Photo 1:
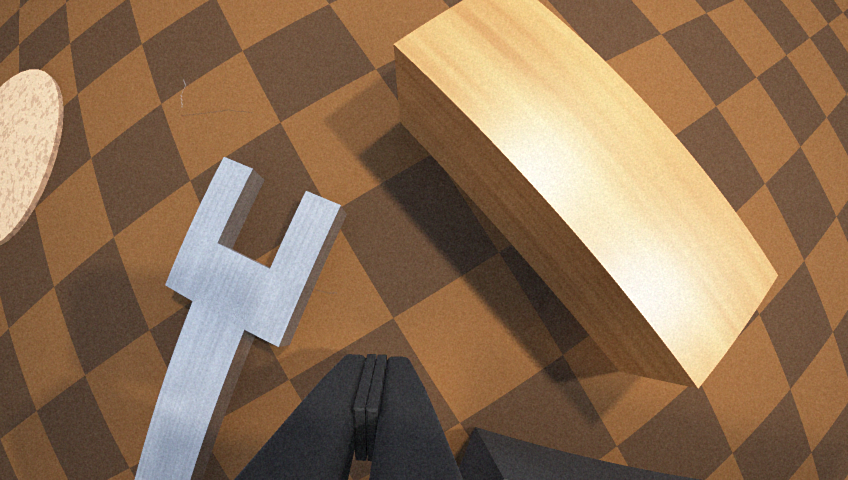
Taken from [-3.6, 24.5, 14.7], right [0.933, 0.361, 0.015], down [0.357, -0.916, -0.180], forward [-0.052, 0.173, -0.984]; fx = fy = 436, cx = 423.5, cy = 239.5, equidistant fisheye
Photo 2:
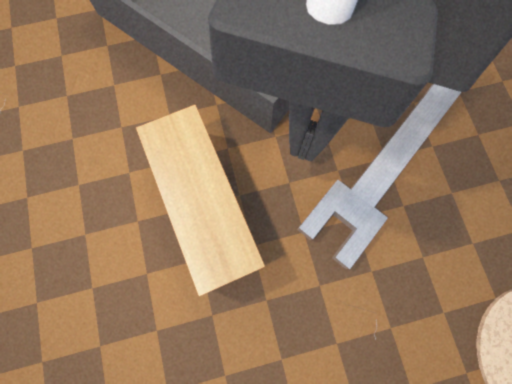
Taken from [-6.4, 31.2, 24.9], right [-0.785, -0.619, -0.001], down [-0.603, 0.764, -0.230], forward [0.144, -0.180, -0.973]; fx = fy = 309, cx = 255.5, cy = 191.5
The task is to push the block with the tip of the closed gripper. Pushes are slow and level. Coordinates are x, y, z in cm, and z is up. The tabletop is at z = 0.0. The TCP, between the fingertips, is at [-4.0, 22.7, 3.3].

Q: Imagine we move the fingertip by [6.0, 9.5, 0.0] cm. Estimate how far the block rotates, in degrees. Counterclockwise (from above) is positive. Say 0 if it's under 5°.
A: 47

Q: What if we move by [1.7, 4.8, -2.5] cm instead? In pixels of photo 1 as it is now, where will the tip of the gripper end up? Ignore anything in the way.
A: [486, 246]

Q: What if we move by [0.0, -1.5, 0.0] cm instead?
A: [358, 426]

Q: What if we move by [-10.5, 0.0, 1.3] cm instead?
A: [66, 227]

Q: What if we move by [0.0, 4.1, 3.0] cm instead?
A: [438, 206]

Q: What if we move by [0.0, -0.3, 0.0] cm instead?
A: [372, 389]
